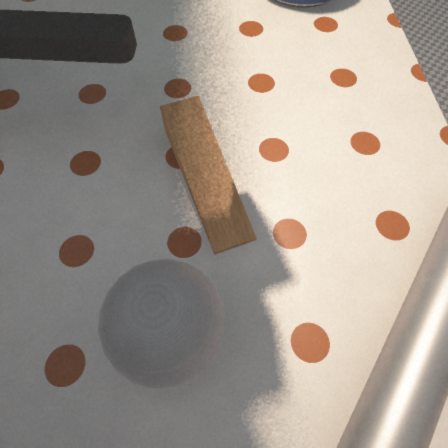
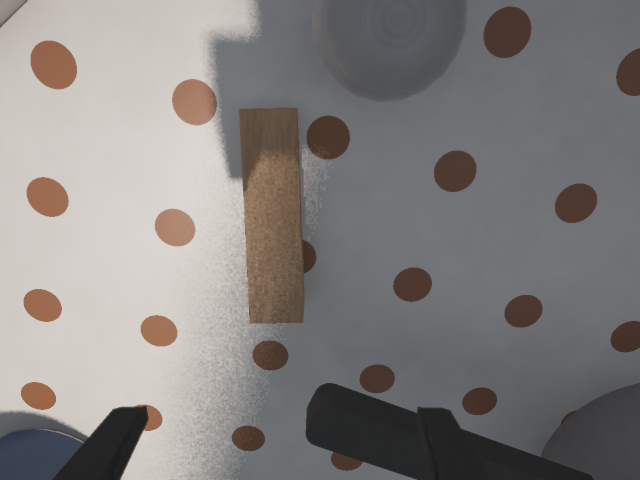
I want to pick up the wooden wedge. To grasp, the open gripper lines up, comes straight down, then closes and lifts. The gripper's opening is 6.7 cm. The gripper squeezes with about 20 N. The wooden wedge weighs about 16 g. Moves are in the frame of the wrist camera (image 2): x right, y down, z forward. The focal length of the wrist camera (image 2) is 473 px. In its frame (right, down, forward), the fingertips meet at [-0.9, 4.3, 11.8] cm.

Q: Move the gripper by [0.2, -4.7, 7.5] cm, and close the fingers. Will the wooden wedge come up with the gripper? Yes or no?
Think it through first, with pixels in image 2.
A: Open fingertips: [219, 230] and [384, 230]
Their height above the table: 2.5 cm
Way in: clear.
Between the pads: nothing. They close 1.2 cm short of it.
Answer: No
